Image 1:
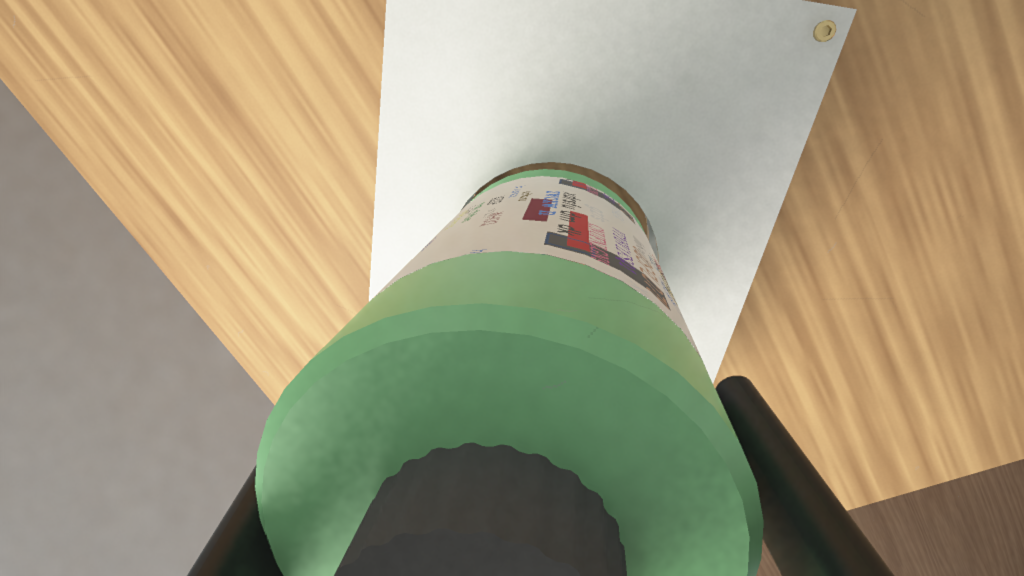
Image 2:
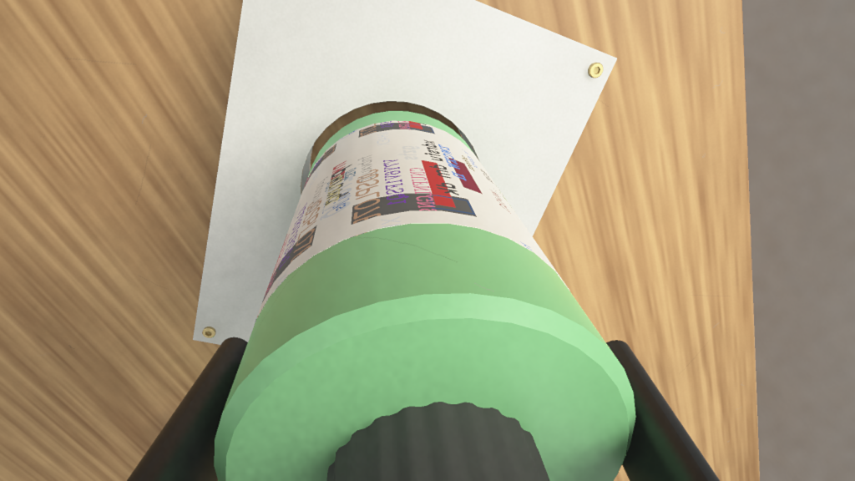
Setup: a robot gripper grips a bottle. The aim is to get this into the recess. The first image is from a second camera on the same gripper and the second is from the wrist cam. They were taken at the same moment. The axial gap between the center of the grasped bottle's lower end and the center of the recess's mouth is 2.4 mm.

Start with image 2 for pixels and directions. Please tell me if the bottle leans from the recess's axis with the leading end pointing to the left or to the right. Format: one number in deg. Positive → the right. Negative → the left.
1
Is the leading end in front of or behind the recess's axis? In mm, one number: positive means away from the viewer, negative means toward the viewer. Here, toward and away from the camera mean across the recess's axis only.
0.5
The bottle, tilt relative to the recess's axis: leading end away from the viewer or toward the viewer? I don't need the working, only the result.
Toward
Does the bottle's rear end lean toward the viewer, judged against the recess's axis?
No
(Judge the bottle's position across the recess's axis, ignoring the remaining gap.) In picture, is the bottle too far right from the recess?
Yes
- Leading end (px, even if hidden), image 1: [546, 272]
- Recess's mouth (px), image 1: [549, 270]
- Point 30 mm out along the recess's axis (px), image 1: [543, 312]
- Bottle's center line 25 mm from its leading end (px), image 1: [540, 303]
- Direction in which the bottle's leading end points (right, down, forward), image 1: [0.13, -0.36, 0.92]
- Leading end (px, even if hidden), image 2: [396, 199]
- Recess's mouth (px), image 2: [394, 196]
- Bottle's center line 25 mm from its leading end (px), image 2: [401, 231]
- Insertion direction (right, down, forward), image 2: [-0.11, -0.44, 0.89]
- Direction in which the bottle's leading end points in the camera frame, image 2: [-0.10, -0.48, 0.87]
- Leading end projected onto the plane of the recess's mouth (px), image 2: [396, 196]
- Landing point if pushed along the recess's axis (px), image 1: [546, 269]
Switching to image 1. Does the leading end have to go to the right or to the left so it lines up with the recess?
Right
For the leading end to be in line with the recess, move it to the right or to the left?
Right
